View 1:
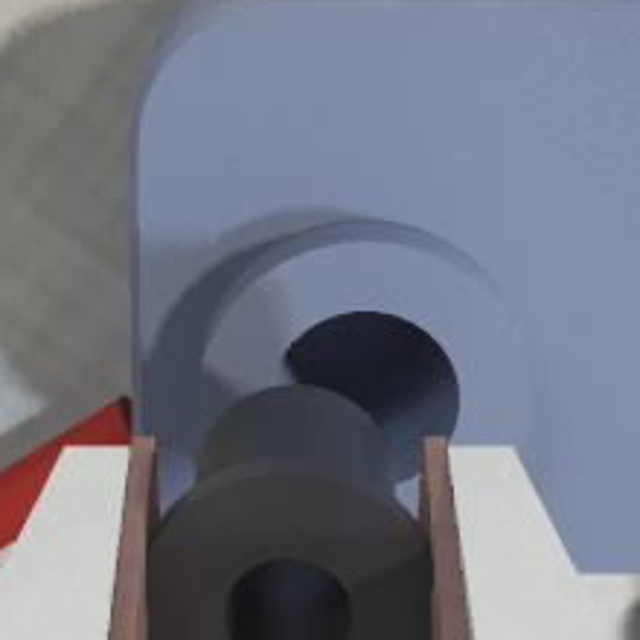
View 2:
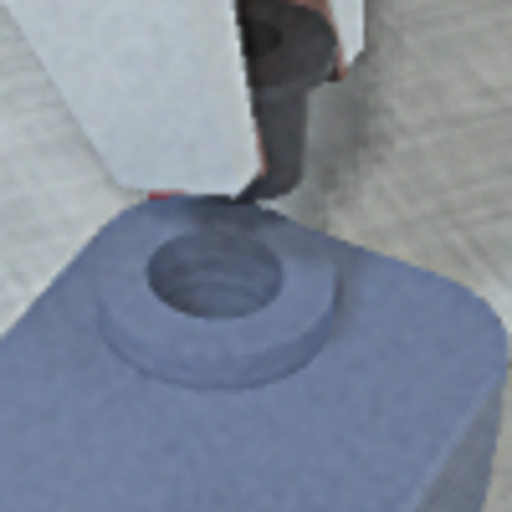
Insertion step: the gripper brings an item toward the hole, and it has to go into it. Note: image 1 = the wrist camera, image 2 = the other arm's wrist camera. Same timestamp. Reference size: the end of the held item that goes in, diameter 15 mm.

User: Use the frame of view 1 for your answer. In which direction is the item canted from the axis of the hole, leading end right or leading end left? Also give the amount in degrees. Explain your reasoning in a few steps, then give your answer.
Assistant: Leading end at [295, 476]
10 mm back along its center line: [291, 552]
If it were straight, that would be at [296, 548]
The difference has a component of 5.0 px left
At about 14.41 px/mm, that's 5.0 / 14.41 = 0.3 mm
Its tail end leans asin(0.3 / 10) = 2° that way, so its leading end points right
Answer: right, 2 degrees

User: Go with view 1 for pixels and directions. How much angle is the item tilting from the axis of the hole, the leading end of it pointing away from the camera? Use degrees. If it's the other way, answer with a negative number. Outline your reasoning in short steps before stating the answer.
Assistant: If it were straight, the item would be seen about 28° from end-on
It's seen about 30° from end-on
Its tail end leans 30 - 28 = 2° away from the camera, so its leading end points towards the camera
Answer: -2
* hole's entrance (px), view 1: [364, 401]
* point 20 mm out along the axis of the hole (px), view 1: [378, 529]
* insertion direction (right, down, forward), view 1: [0.00, -0.16, 0.99]
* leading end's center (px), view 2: [240, 165]
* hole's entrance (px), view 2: [215, 274]
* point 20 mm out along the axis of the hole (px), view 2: [222, 135]
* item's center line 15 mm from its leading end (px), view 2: [244, 54]
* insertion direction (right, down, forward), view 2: [-0.01, 0.78, 0.63]
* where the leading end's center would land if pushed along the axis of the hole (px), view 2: [236, 245]
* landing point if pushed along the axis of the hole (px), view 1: [295, 404]
